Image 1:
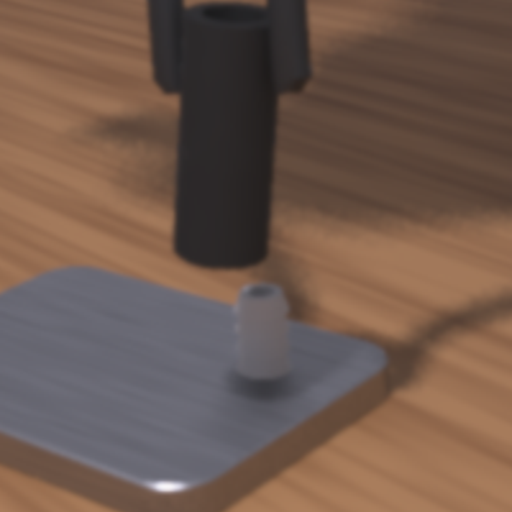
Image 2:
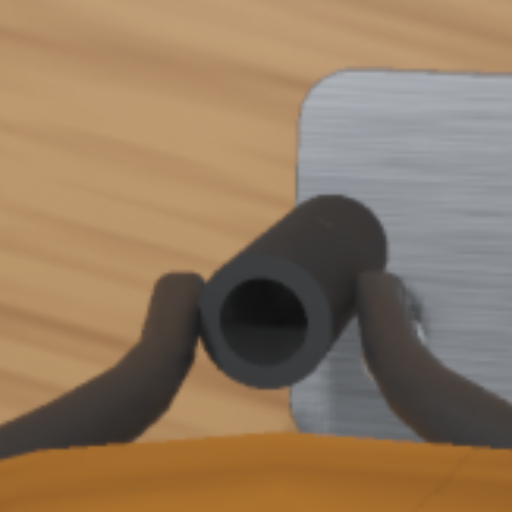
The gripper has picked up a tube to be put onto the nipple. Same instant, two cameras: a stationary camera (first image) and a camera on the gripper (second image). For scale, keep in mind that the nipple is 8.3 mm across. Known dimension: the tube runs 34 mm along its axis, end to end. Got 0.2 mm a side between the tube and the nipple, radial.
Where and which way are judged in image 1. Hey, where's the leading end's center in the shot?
(220, 251)
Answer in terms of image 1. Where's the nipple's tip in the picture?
(260, 291)
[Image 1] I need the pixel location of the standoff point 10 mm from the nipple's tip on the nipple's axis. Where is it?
(257, 229)
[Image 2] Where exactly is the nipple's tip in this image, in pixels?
(391, 364)
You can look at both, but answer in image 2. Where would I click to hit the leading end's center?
(333, 248)
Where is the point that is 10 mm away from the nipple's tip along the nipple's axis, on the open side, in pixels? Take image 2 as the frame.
(387, 385)
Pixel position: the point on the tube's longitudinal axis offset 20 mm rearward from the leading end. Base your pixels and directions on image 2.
(296, 287)
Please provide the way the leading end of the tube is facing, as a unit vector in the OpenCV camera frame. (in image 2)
[0.23, -0.15, 0.96]
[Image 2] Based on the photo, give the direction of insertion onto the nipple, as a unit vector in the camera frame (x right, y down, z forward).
[0.13, -0.11, 0.98]
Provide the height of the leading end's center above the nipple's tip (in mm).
13.6
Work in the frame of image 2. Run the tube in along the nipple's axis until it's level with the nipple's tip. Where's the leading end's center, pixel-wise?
(343, 230)
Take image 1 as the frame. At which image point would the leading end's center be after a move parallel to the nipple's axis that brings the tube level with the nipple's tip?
(225, 342)
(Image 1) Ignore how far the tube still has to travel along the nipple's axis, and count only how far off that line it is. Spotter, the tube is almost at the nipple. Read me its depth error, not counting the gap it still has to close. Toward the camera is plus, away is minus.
+17.9 mm
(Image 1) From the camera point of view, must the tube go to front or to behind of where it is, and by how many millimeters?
To behind, 17.9 mm
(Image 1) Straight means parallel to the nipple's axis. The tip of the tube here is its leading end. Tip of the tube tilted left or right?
Left
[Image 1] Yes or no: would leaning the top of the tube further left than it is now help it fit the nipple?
yes
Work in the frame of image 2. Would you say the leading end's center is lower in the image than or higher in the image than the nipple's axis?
higher
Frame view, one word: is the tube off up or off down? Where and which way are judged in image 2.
up
